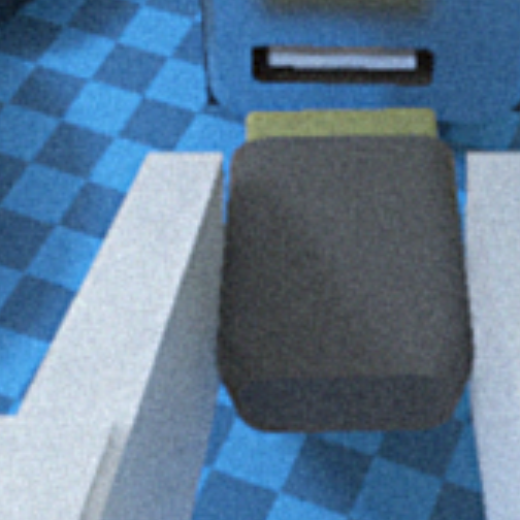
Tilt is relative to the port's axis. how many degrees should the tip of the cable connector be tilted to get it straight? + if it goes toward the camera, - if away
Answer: +9.7°
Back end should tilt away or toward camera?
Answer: away
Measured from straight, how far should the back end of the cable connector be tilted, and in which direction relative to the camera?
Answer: 9.7°, away from the camera
